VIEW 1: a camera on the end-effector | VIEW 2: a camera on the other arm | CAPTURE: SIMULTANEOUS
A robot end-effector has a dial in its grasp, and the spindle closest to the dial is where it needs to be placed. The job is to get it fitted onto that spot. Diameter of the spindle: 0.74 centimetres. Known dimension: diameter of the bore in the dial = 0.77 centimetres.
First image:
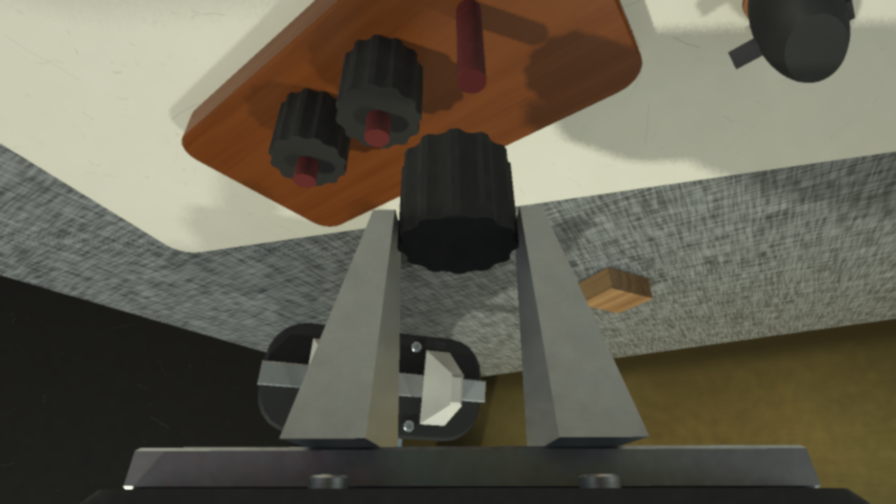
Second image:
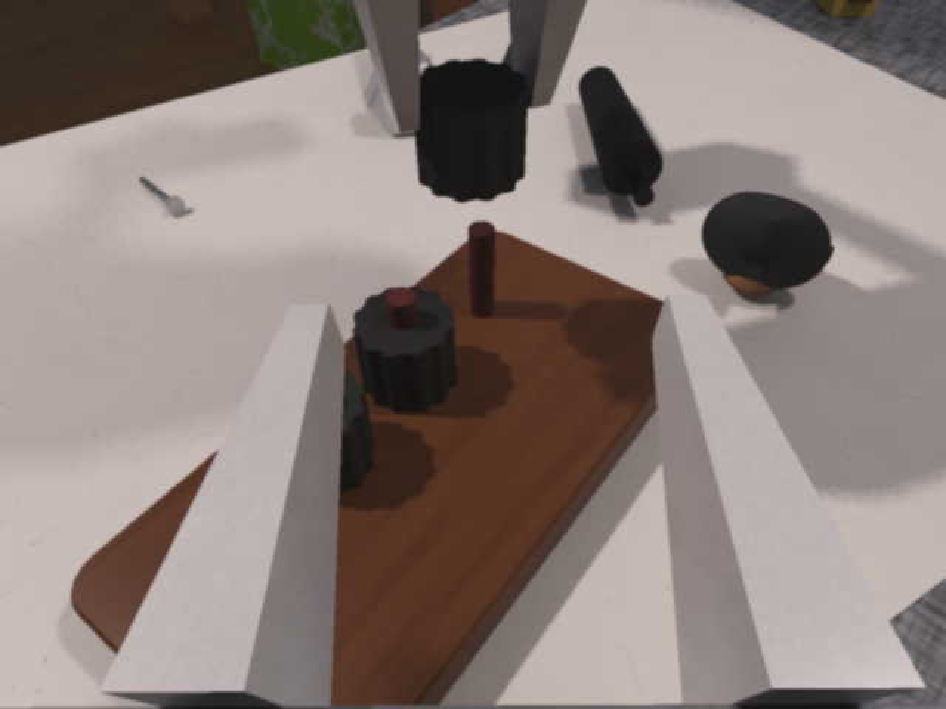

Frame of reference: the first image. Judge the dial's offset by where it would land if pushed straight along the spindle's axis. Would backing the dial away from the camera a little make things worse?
Yes
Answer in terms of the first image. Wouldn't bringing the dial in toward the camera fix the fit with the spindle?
Yes
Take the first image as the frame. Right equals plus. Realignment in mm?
4.7 mm
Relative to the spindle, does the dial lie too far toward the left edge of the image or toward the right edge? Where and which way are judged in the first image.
It lies too far toward the left edge.
